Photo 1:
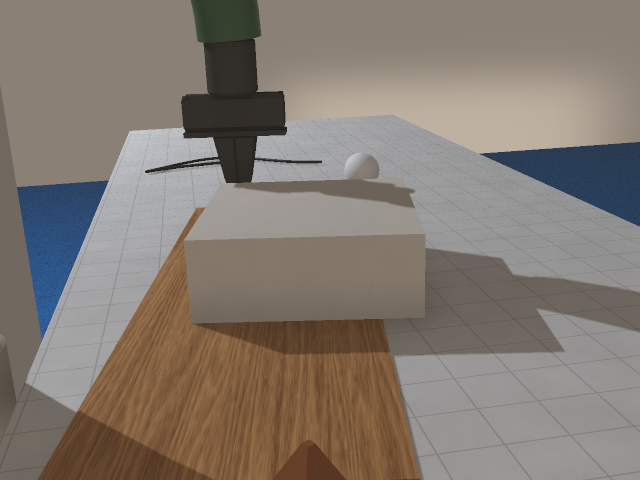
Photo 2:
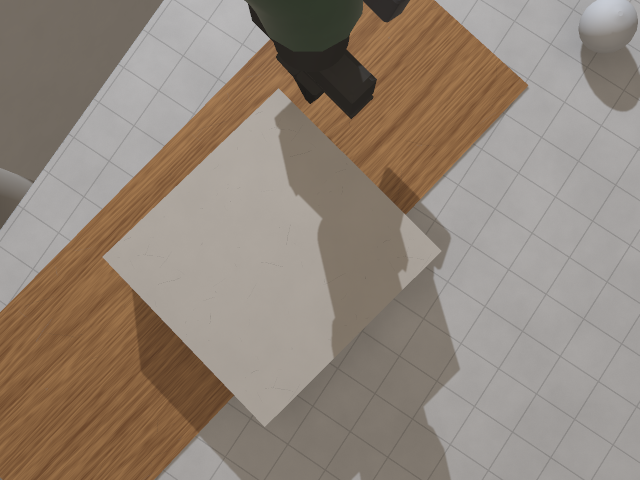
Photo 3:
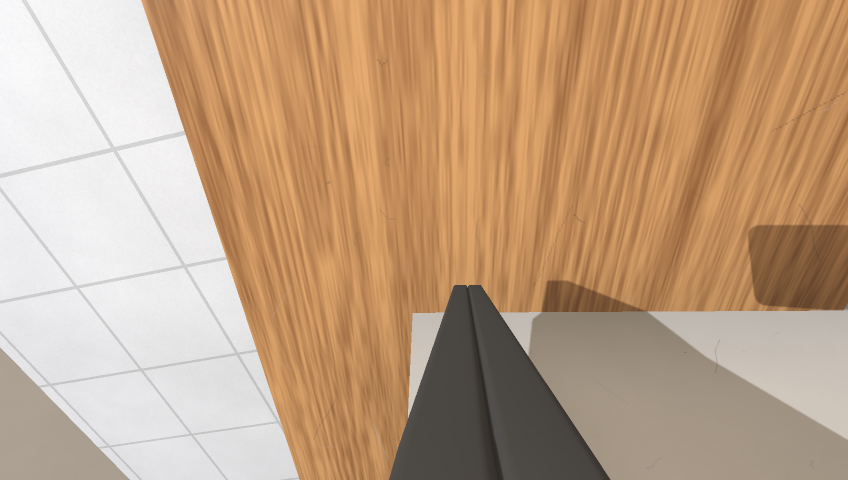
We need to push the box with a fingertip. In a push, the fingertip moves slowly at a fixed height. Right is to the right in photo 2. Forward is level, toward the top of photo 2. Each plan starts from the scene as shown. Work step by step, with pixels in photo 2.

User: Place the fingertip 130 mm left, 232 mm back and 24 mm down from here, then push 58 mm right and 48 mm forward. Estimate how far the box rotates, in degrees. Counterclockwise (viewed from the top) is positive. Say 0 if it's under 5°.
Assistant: Center of mass: (275, 256)
Path: (175, 345) to (237, 294)
Looking along the push, its line passes 2 mm right of the center of mass.
That leaves almost no lever to turn it.
Answer: 0

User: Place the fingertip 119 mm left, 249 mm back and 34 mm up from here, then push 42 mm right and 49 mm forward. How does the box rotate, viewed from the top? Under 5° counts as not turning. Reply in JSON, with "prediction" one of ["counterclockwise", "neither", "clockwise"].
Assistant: Center of mass: (275, 256)
Path: (171, 371) to (222, 312)
The line of the push goes through the center of mass.
That leaves almost no lever to turn it.
Answer: {"prediction": "neither"}

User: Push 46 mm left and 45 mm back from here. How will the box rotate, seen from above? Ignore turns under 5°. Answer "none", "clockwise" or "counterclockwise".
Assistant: Center of mass: (275, 256)
Path: (313, 96) to (264, 143)
Looking along the push, its line passes 83 mm right of the center of mass.
Pushing on the right turns it counterclockwise.
Answer: counterclockwise

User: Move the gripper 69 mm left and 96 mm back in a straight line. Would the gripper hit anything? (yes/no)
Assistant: Path of the gripper's tip: (313, 96) to (238, 198)
Height above the table: 29 mm to 29 mm
After 15 mm, a finger hits the box at (295, 105).
Answer: yes

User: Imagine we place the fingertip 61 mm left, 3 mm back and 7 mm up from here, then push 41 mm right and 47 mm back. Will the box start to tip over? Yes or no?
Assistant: Center of mass: (275, 256)
Path: (247, 96) to (291, 146)
The push is 36 mm up, and the edge of the base is 115 mm past the center of mass.
Tipping takes table friction over about 3.2, and most tables have less.
Answer: No

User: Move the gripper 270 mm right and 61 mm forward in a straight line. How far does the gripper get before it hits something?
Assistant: Path of the gripper's tip: (313, 96) to (601, 32)
Height above the table: 29 mm to 29 mm
After 254 mm, a finger hits the ball at (587, 33).
Answer: About 254 mm
